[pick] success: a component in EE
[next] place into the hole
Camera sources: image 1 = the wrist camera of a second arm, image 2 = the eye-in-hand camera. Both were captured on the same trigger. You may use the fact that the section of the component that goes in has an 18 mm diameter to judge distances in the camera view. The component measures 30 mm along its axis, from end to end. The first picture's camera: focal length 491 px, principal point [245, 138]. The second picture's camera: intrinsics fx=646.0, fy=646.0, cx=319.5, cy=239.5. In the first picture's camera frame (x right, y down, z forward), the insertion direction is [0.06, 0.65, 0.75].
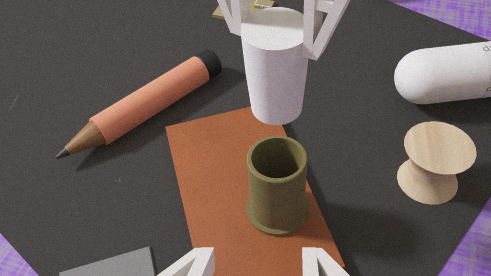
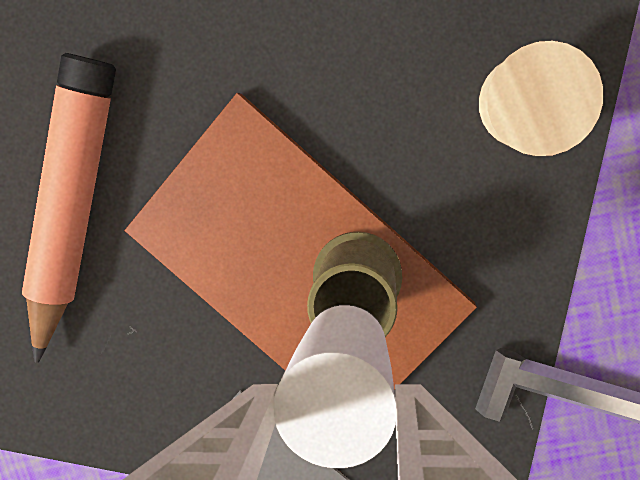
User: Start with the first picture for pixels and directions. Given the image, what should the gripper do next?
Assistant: It's lined up and straight, so slide it straight in.
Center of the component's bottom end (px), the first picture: [276, 106]
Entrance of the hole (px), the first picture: [277, 157]
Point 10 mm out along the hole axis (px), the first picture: [276, 139]
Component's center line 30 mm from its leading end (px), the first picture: [275, 28]
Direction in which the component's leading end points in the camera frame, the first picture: [0.06, 0.65, 0.76]
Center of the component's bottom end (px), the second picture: [345, 343]
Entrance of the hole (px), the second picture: [351, 308]
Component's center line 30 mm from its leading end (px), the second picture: [334, 410]
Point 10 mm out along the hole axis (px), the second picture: [349, 320]
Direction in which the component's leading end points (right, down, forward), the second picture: [0.10, -0.19, 0.98]
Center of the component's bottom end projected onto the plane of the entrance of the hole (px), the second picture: [351, 307]
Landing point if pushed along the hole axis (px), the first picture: [277, 157]
